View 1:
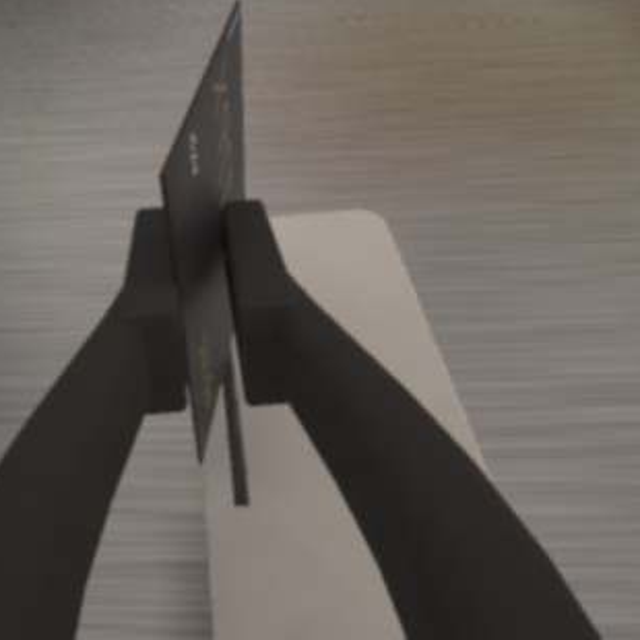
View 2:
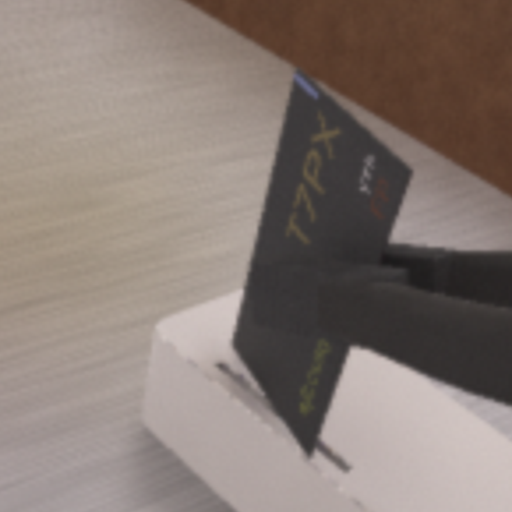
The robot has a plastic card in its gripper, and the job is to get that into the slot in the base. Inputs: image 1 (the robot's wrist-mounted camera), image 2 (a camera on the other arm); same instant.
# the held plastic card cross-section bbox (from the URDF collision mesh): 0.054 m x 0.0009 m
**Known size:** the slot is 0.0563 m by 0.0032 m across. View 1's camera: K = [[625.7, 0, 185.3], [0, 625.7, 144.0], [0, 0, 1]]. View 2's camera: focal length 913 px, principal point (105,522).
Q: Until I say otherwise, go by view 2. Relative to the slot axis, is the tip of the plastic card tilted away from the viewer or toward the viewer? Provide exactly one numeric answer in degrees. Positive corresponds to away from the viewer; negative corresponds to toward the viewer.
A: 0
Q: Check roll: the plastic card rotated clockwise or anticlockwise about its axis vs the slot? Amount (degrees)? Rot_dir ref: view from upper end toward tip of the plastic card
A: 17 degrees clockwise
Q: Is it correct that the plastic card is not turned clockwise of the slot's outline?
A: No
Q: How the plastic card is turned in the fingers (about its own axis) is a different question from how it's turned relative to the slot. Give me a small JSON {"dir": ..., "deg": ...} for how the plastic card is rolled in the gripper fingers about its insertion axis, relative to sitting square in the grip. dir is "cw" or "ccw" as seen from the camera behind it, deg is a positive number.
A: {"dir": "cw", "deg": 17}
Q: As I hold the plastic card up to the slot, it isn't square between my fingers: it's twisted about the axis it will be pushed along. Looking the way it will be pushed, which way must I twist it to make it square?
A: Counterclockwise
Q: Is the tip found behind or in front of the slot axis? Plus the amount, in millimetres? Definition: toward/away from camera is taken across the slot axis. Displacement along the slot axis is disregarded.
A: 3.4 mm behind
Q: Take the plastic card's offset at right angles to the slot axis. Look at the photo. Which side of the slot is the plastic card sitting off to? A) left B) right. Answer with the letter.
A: A
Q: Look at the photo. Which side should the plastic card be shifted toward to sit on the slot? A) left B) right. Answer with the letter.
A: B
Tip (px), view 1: (225,358)
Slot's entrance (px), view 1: (228,383)
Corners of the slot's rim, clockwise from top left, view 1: (213,292), (224,291), (249,504), (234,505)
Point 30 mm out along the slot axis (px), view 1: (224,308)
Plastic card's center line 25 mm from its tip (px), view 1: (221,296)
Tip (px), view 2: (268,399)
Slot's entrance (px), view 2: (281,413)
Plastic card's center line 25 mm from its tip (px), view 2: (288,330)
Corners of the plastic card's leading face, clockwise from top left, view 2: (232,348), (234,348), (309,455), (306,456)
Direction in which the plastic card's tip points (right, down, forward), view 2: [-0.09, 0.67, 0.73]
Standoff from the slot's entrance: 1.5 mm
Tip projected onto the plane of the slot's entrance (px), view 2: (267,402)
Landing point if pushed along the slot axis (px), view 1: (225,362)
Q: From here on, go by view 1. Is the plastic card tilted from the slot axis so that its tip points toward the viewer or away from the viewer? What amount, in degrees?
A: 0 degrees
